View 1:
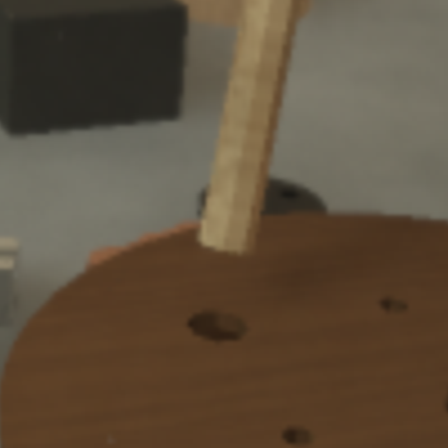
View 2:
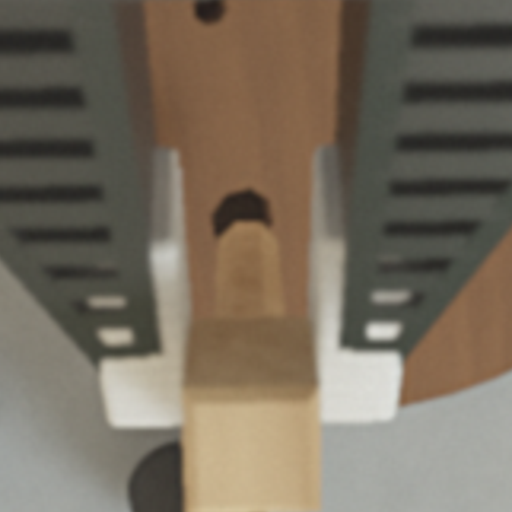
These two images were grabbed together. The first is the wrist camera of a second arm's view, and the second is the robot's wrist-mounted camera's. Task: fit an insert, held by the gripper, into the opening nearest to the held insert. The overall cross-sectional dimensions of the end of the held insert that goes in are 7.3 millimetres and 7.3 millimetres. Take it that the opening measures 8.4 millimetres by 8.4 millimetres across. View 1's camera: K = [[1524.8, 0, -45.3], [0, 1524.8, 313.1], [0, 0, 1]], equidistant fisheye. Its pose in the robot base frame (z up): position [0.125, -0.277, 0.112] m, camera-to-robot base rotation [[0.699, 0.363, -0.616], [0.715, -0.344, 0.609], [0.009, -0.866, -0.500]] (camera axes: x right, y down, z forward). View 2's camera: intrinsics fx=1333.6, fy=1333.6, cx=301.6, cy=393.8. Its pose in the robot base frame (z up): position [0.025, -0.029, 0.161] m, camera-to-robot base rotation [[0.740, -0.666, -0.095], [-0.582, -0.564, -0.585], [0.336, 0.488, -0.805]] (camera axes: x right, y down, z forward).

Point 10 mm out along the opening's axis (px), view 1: (224, 265)
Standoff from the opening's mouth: 11.3 mm
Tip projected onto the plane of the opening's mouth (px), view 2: (222, 217)
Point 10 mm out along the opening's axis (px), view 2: (265, 249)
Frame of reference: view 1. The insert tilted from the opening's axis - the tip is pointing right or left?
Left
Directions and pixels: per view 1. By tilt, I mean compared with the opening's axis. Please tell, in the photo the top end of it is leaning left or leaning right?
right
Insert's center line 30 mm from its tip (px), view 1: (265, 41)
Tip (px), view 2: (248, 250)
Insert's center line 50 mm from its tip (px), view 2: (251, 382)
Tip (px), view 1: (225, 248)
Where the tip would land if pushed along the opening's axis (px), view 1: (217, 316)
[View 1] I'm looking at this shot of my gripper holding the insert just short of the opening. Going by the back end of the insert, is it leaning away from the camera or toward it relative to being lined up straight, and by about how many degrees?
Away from the camera, 19.6°
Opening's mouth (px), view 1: (217, 326)
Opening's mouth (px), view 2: (242, 219)
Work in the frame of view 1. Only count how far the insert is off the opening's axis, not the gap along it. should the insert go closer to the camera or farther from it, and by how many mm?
closer to the camera, 2.8 mm
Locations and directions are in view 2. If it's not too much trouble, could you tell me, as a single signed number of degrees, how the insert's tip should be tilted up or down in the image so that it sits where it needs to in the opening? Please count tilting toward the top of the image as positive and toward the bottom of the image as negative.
+11.1°
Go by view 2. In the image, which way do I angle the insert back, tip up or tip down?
Tip up
